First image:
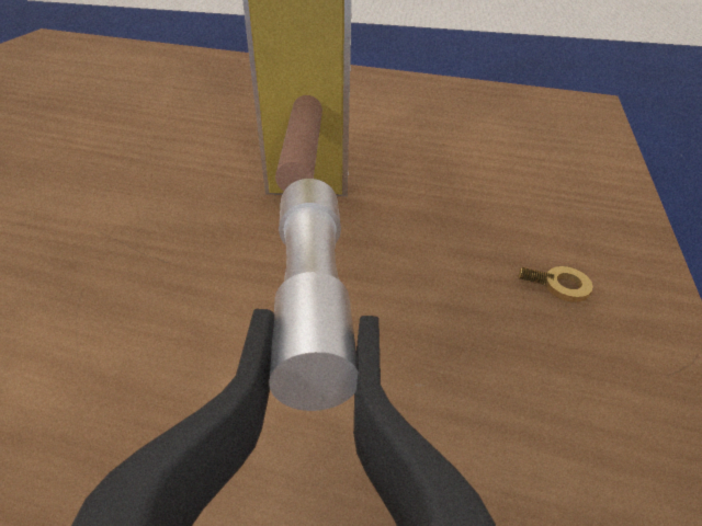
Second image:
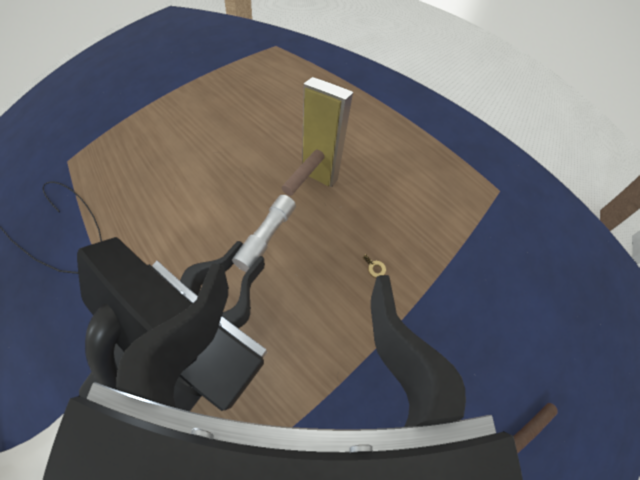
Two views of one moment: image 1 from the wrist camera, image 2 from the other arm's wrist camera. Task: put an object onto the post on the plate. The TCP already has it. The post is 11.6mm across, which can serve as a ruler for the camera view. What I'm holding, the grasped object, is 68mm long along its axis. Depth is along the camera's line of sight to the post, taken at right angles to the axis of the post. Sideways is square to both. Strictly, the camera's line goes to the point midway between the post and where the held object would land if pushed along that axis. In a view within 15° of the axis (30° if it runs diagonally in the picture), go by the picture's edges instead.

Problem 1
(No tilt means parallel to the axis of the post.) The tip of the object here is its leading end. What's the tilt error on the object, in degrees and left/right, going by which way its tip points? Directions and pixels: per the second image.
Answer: 3° left

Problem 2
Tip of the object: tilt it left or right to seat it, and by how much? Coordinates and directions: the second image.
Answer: Right by 3°

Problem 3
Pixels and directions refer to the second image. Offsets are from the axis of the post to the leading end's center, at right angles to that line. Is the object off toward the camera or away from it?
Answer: away

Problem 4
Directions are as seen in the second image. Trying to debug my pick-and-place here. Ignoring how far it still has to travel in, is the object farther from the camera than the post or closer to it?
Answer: Farther

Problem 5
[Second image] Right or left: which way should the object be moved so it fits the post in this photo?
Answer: left

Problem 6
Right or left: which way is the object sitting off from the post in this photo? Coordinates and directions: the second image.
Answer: right

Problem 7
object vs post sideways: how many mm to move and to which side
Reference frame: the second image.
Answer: 6.2 mm, left

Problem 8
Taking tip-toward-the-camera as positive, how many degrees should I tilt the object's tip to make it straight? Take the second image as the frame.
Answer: 7 degrees

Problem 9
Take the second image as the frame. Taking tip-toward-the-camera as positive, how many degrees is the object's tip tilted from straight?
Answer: -7 degrees
